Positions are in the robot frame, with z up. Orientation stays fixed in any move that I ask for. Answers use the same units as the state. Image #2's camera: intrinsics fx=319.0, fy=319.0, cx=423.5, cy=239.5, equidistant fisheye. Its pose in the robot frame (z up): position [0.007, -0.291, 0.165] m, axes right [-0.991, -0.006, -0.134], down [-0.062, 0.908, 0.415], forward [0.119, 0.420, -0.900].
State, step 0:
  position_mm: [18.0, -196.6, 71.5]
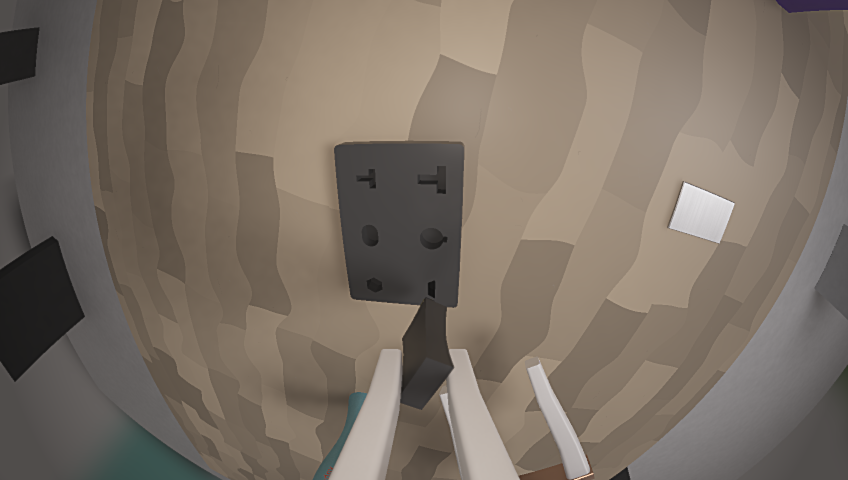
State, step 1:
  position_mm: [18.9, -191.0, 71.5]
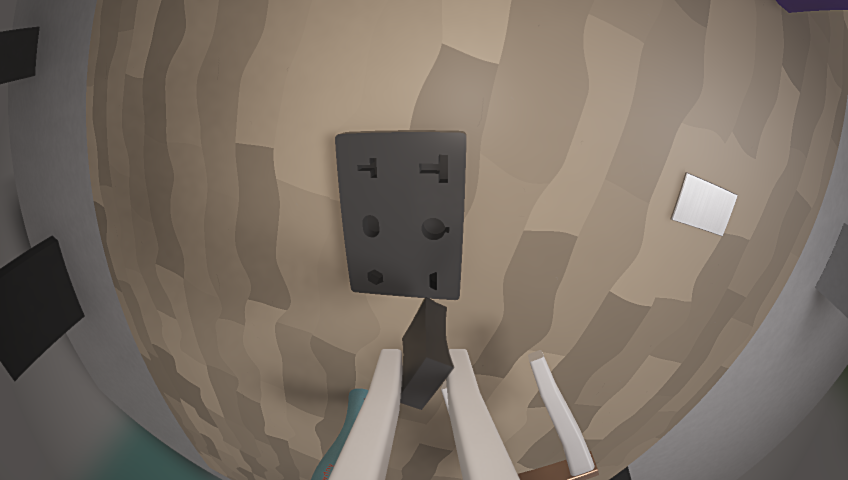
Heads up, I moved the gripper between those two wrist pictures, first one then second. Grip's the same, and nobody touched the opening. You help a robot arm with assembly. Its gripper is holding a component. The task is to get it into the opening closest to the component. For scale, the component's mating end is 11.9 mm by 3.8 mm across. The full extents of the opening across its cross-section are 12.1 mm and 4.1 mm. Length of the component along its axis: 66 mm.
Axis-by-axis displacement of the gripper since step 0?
[0.9, 5.6, 0.0]
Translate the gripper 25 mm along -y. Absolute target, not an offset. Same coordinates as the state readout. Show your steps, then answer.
Now at [18.9, -191.0, 71.5]
Move by [0.0, -25.0, 0.0]
x: 18.9 + 0.0 = 18.9
y: -191.0 - 25.0 = -216.0
z: 71.5 + 0.0 = 71.5
=> [18.9, -216.0, 71.5]
